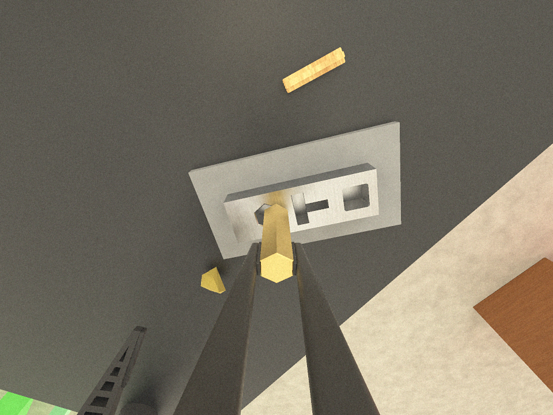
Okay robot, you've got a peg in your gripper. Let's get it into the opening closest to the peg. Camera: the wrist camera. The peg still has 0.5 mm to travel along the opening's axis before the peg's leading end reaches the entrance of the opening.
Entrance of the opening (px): (267, 216)
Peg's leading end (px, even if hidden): (276, 215)
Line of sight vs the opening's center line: 27°
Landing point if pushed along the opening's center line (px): (276, 215)
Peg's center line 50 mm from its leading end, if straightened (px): (275, 244)
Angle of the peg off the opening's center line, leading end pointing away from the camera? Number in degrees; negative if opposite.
0
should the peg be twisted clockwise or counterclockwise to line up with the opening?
counterclockwise
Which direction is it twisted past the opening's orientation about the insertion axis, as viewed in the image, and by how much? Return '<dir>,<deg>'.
clockwise,13
